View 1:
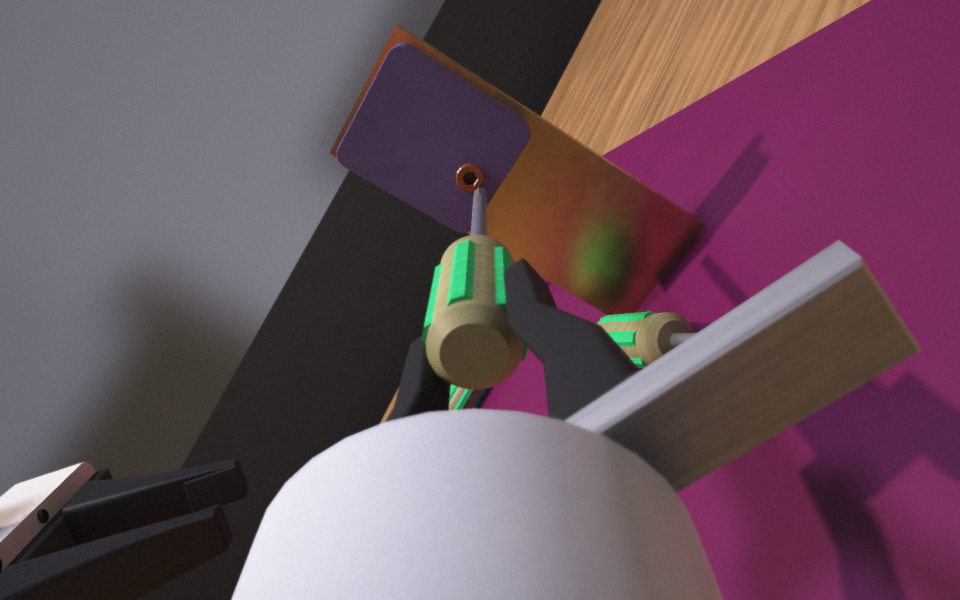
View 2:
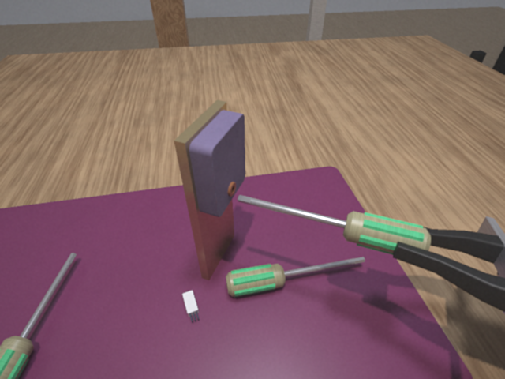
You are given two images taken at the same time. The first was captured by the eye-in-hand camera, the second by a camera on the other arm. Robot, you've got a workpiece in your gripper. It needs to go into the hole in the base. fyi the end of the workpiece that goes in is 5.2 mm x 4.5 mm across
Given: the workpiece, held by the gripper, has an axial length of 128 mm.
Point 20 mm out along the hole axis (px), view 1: (469, 193)
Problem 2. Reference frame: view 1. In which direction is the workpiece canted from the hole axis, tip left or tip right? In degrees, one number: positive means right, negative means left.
0
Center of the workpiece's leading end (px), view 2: (238, 198)
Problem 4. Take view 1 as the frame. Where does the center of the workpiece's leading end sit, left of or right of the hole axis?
Right
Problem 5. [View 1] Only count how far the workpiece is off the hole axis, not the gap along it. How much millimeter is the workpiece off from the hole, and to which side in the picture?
4.2 mm to the right
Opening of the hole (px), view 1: (470, 178)
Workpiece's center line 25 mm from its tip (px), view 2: (270, 206)
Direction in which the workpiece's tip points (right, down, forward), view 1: [0.01, -0.41, 0.91]
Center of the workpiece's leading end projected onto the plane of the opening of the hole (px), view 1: (480, 189)
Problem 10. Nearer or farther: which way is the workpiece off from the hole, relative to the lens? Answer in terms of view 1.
Farther
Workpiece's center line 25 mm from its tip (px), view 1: (479, 212)
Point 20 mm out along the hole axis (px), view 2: (258, 196)
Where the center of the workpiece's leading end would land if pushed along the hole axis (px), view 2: (232, 196)
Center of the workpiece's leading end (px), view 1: (480, 193)
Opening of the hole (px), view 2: (233, 189)
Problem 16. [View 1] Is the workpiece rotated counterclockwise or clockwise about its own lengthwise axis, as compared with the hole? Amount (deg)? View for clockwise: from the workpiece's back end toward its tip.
Clockwise, 18°
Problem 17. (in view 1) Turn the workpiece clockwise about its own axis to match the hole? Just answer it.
No
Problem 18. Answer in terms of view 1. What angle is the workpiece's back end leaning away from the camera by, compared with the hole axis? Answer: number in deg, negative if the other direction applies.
-2
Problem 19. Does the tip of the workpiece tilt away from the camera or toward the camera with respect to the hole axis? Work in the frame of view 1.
Away
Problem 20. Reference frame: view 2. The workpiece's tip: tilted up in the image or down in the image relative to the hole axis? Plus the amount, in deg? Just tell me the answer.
Down, 2°
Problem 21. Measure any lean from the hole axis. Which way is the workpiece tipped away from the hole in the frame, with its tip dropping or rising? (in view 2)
dropping
